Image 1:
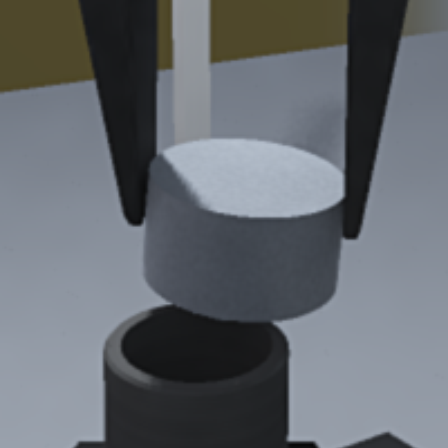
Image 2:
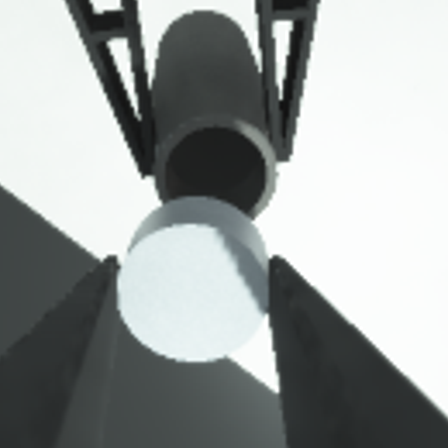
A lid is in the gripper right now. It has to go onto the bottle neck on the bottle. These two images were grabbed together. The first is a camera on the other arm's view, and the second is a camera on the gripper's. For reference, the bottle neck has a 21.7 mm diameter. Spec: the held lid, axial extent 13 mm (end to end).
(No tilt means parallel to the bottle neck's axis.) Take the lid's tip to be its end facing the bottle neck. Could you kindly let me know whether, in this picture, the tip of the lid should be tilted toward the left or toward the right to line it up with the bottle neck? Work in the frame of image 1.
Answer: The tip should be tilted toward the right.
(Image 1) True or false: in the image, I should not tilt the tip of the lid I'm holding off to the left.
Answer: True
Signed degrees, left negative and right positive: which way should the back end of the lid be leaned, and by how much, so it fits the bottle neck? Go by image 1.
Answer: -4.5°
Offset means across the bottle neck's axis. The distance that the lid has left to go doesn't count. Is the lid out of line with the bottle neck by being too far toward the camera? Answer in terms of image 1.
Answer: No
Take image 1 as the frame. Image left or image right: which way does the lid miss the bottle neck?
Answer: Image right
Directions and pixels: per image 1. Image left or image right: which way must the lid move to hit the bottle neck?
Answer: Image left
